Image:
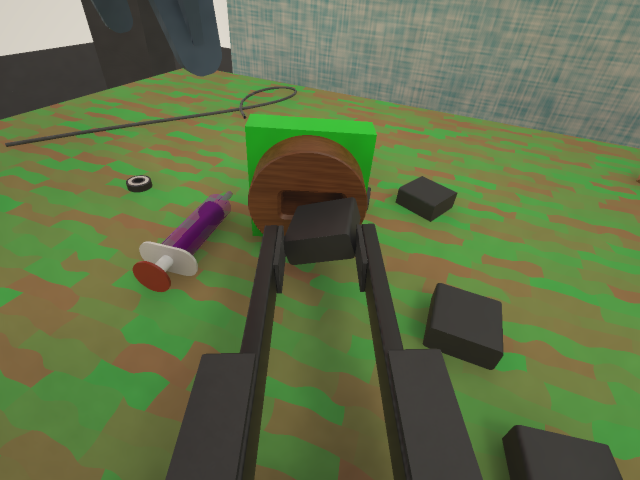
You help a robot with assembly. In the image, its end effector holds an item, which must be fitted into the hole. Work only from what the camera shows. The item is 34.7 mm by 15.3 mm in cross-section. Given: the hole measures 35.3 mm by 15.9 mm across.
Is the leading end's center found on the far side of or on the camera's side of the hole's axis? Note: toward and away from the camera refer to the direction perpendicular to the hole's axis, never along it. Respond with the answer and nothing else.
Far side

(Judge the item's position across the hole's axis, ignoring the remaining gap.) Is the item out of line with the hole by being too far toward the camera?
No

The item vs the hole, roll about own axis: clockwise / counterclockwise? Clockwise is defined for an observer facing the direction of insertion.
Counterclockwise

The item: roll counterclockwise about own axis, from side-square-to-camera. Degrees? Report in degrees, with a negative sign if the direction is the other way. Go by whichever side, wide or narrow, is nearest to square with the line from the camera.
29

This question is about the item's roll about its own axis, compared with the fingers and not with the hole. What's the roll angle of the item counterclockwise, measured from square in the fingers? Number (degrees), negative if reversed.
16

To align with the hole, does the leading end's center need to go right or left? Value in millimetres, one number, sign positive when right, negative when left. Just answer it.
-9.2

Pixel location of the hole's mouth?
(312, 206)

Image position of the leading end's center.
(328, 213)

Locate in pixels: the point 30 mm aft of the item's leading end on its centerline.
(318, 246)

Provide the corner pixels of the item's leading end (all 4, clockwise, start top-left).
(295, 206), (355, 196), (361, 219), (303, 227)

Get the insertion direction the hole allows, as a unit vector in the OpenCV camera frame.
[-0.02, -0.62, 0.79]

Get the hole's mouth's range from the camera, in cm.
19.4 cm

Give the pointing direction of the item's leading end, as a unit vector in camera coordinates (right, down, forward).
[0.16, -0.59, 0.79]

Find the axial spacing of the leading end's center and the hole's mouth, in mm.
3.5 mm

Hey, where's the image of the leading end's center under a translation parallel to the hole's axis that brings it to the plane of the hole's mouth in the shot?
(328, 209)
